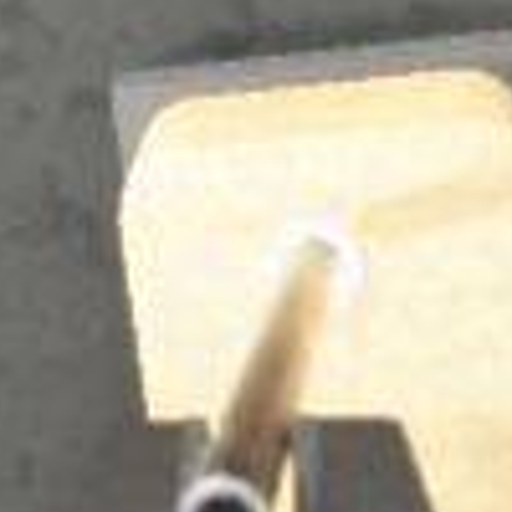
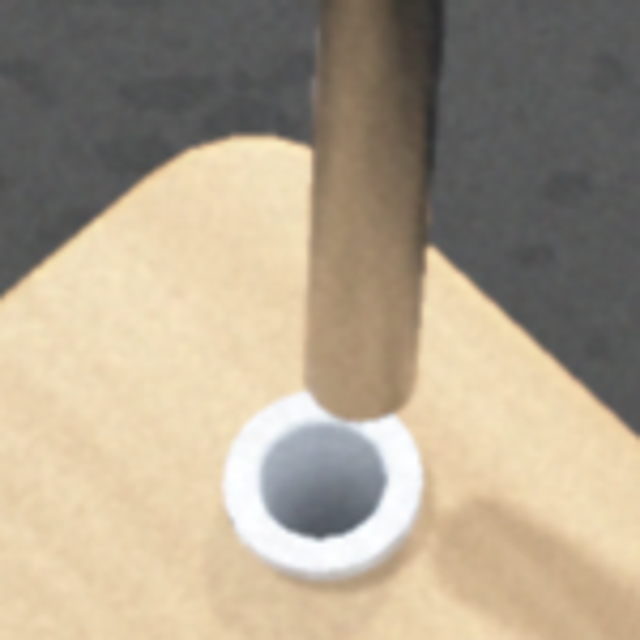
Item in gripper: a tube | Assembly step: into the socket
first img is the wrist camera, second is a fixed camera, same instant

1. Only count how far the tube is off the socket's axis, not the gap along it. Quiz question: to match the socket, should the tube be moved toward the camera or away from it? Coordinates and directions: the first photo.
Away from it

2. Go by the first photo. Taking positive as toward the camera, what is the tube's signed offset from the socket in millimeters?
+3.5 mm

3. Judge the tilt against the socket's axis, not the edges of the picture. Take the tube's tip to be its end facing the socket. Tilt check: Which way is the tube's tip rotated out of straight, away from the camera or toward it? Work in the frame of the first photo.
The tip is rotated 10° away from the camera.

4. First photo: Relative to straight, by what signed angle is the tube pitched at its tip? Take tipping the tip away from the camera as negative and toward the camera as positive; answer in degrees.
-10°
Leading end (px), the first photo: (311, 267)
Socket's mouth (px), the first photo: (314, 267)
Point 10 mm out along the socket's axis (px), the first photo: (312, 303)
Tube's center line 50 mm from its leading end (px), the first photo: (266, 401)
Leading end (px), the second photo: (359, 376)
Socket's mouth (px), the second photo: (322, 479)
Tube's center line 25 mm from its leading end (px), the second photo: (376, 94)
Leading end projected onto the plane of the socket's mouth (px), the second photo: (372, 442)
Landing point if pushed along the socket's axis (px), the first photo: (313, 238)
